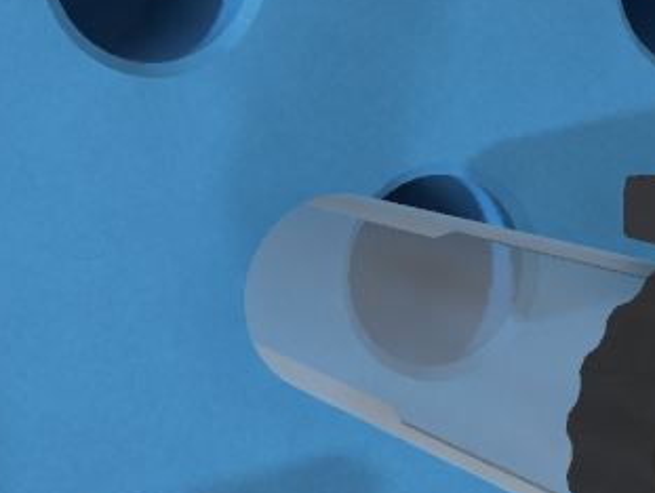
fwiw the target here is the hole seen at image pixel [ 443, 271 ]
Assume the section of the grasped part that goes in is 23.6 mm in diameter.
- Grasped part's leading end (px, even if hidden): (336, 292)
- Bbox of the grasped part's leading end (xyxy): [251, 203, 417, 382]
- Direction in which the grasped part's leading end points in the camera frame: [-0.46, 0.00, 0.89]
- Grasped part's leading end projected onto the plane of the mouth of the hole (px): (302, 280)
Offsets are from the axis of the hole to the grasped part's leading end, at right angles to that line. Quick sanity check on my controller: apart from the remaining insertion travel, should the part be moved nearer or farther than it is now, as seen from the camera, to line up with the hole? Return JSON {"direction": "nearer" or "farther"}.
{"direction": "farther"}
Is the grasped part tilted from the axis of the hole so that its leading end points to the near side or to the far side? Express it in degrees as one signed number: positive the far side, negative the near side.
0
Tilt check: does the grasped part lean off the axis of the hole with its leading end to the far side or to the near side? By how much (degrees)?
0 degrees
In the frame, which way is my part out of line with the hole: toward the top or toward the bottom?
bottom
